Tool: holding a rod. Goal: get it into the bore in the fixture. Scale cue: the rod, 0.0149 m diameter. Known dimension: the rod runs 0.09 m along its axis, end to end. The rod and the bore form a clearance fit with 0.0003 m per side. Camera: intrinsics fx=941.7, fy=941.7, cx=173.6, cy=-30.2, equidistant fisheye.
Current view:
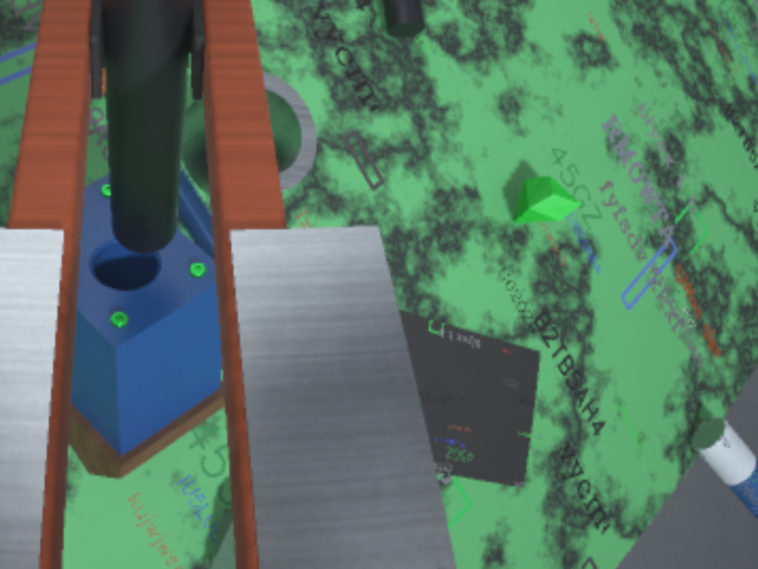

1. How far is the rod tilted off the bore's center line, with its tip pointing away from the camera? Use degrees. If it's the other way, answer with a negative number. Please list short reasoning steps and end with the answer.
Tip at (144, 224)
50 mm back along its center line: (145, 96)
If it were straight, that would be at (143, 50)
The difference has a component of 40.3 px nearer to the camera
At about 3.22 px/mm, that's 40.3 / 3.22 = 12.5 mm
Its rear end leans asin(12.5 / 50) = 14° that way, so its tip points further from the camera
=> 14
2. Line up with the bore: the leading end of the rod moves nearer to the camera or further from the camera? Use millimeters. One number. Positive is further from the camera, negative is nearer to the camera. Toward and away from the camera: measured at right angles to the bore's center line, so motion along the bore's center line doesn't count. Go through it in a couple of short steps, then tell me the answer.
Tip at (144, 224), bore at (125, 263)
Gap along the axis ≈ 13.4 mm
Pushed straight in, it lands at (144, 262)
Its miss has a component of 0.4 px further from the camera
Scale that way ≈ 3.14 px/mm
Offset = 0.4 / 3.14 = 0.1 mm
=> -0.1
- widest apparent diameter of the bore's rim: 65 px
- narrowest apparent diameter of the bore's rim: 49 px
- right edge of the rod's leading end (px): (176, 224)
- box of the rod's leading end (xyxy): [111, 196, 176, 253]
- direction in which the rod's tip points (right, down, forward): [-0.03, 0.69, 0.72]
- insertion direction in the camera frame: [-0.02, 0.85, 0.52]
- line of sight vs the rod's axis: 28 degrees
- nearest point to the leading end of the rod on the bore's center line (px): (124, 225)
